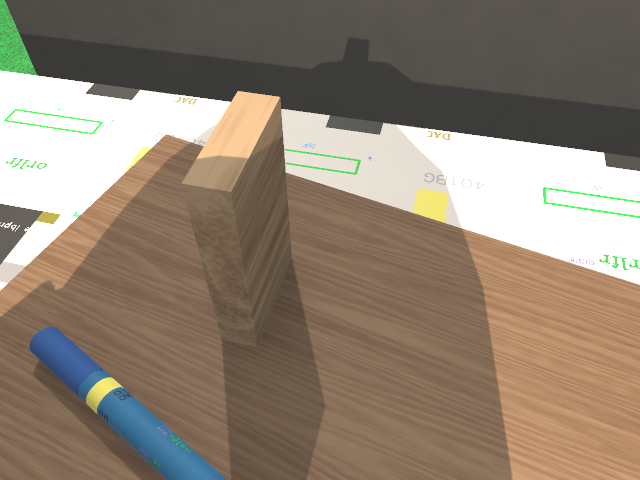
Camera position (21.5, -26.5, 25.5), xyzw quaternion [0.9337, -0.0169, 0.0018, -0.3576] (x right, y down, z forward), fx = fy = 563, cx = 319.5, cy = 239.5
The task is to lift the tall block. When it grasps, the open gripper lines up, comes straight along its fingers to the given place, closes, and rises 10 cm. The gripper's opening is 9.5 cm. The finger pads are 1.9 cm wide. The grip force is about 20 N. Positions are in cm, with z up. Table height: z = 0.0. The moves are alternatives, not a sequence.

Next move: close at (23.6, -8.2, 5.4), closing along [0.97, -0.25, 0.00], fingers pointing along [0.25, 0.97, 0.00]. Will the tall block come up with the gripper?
No.

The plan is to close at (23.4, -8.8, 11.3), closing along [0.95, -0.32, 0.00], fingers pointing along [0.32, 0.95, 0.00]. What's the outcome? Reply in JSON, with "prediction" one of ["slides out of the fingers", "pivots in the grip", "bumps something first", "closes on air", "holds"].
{"prediction": "bumps something first"}

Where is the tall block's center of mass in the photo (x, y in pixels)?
(248, 228)
